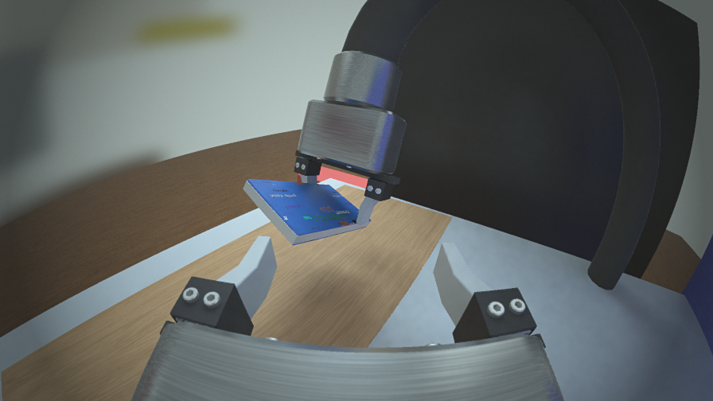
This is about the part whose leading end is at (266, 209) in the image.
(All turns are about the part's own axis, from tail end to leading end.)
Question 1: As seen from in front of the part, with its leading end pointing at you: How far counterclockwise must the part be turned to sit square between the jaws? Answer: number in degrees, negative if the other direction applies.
19
